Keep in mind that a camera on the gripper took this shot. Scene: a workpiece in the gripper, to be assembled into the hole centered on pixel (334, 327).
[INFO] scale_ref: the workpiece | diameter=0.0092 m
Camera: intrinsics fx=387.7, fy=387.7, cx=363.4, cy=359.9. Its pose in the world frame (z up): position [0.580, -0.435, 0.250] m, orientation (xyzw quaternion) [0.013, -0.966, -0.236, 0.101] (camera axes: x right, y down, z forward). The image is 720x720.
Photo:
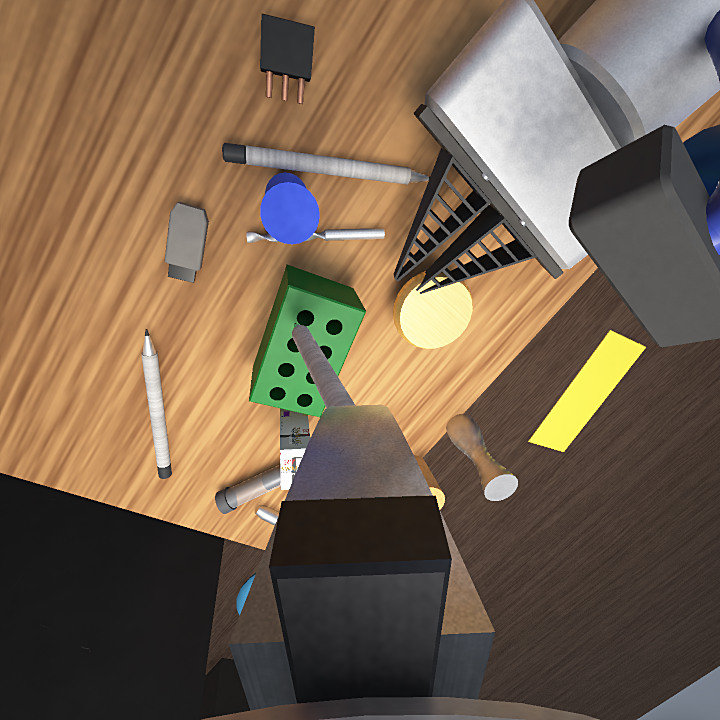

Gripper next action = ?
Swing the workpiece's tail end 8° left and 2° farther from the camera, pivoting on its leading end. Shift the workpiece 20.9 mm right and 7.5 mm farther from the camera. Then slide it straight in.

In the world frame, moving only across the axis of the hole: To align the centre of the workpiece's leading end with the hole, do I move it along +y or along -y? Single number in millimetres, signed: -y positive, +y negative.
-3.0

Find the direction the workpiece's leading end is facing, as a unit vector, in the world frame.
[0.13, 0.07, -0.99]

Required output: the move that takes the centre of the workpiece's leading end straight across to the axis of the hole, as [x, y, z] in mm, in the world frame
[-22.0, 3.0, 0.0]

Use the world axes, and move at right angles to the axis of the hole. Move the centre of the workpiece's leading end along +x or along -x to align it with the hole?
-x
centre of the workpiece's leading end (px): (295, 323)
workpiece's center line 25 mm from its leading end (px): (303, 339)
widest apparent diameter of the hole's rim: 17 px
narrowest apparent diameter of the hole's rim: 16 px
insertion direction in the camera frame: [-0.19, -0.46, 0.87]
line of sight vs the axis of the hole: 24°
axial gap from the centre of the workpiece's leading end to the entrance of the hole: 1.9 mm
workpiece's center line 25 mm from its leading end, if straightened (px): (297, 342)
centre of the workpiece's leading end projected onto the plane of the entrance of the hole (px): (295, 322)
